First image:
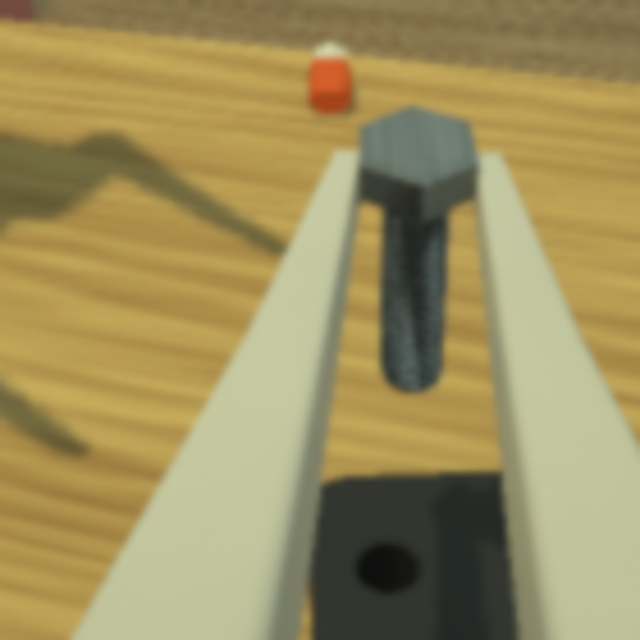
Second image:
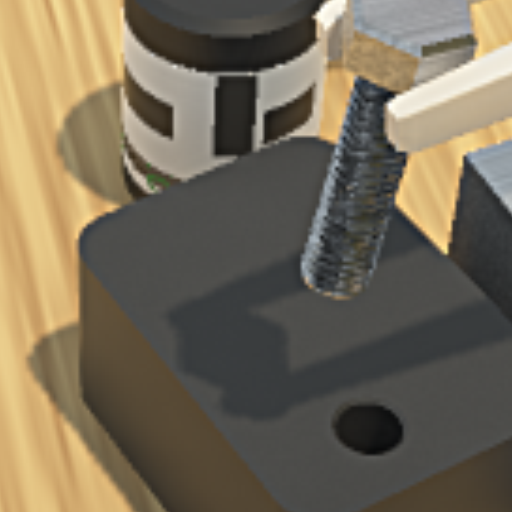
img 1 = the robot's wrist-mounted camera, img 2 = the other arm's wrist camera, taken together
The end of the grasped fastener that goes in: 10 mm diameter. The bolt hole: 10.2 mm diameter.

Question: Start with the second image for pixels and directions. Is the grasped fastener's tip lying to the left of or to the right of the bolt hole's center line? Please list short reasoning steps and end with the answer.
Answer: Tip at x=334, y=275, bolt hole at x=369, y=425
Gap along the axis ≈ 32.8 mm
Pushed straight in, it lands at x=317, y=425
Its miss has a component of 52.2 px to the left
Scale that way ≈ 6.62 px/mm
Offset = 52.2 / 6.62 = 7.9 mm
Final answer: left
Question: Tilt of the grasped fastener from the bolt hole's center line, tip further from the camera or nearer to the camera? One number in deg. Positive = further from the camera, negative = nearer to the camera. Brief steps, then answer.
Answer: If it were straight, the grasped fastener would be seen about 44° from end-on
It's seen about 50° from end-on
Its top leans 50 - 44 = 6° further from the camera, so its tip points nearer to the camera
Final answer: -6
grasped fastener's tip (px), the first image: x=411, y=371
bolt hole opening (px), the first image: x=387, y=564
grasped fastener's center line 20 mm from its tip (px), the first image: x=413, y=275
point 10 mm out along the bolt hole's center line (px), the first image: x=388, y=517
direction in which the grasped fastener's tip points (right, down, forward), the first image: [0.03, 0.84, 0.54]
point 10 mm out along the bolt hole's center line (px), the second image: x=376, y=382
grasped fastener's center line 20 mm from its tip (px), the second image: x=368, y=165
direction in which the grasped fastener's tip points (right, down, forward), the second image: [-0.10, 0.69, 0.71]
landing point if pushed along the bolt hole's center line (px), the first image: x=408, y=531
